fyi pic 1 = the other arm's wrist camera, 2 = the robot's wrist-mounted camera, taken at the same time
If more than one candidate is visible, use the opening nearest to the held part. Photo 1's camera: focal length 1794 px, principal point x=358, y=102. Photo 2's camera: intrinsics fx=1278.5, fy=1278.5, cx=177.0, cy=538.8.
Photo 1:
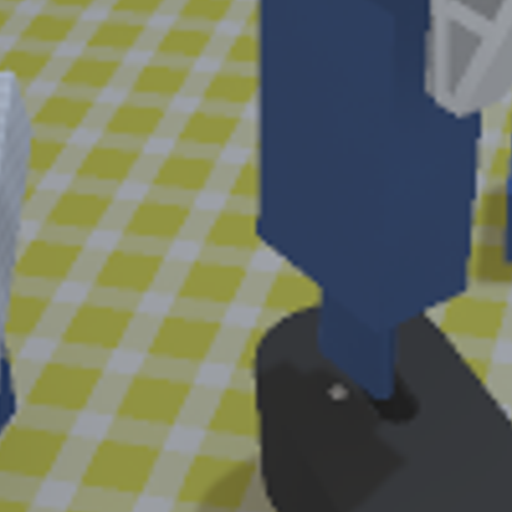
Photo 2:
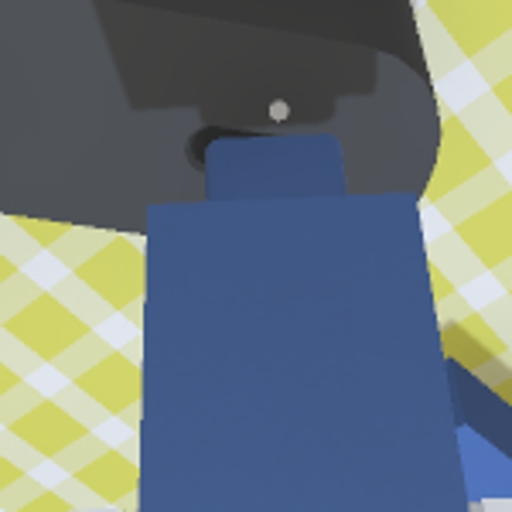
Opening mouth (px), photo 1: x=378, y=381
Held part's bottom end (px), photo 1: x=355, y=371
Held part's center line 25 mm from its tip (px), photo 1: x=362, y=212
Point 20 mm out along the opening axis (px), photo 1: x=375, y=260
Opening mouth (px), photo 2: x=265, y=158
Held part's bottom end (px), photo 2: x=273, y=147
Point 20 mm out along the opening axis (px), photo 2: x=276, y=274
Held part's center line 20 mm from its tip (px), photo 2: x=281, y=277
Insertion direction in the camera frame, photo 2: [-0.01, -0.76, 0.65]
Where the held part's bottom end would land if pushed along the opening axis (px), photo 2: x=271, y=130
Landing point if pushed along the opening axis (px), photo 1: x=355, y=389

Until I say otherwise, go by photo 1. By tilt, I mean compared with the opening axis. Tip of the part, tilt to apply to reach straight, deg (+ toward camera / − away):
-1.6°

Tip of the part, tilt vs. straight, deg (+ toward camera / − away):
1.6°

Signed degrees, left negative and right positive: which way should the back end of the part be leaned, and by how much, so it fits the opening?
-3.7°

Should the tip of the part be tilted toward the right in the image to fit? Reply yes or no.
yes

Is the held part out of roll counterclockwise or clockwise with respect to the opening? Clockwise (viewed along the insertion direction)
Counterclockwise

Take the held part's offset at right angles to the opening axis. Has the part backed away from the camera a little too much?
No

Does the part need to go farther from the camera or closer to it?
Farther from the camera, by 1 mm.

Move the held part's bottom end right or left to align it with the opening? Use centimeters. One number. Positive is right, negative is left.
0.3

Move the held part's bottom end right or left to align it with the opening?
Right
